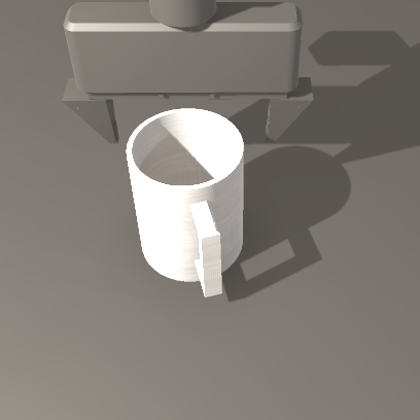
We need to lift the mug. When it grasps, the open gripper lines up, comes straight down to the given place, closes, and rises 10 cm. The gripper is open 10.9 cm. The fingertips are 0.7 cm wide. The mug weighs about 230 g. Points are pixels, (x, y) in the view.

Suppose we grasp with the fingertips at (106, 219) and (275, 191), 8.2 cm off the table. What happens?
It's held firmly, and lifts cleanly.
